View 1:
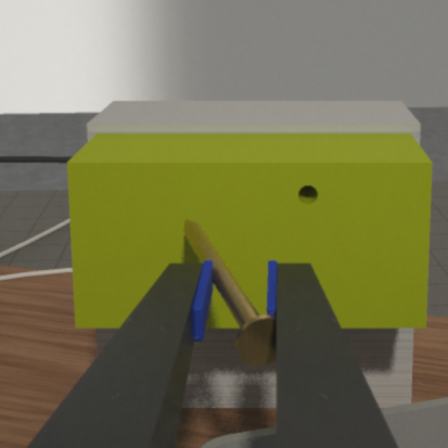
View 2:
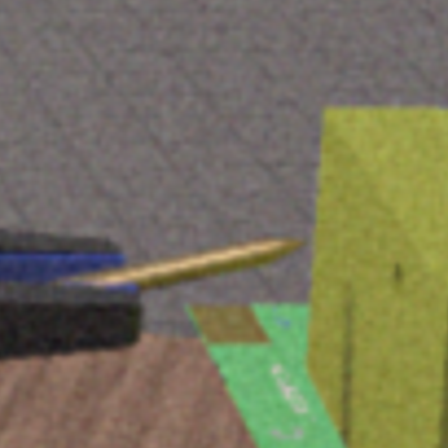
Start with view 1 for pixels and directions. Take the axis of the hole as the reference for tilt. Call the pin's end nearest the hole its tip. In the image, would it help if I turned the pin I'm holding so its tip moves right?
Yes
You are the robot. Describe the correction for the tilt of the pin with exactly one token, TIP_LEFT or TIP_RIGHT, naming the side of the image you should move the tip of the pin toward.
TIP_RIGHT
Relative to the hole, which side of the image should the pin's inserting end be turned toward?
Right
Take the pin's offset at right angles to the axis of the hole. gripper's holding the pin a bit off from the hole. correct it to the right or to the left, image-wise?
to the right
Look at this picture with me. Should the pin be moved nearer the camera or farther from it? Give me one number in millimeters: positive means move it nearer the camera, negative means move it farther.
+7 mm
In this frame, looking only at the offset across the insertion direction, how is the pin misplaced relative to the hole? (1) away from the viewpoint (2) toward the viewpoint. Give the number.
1
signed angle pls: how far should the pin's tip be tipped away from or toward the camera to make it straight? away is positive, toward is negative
+3°
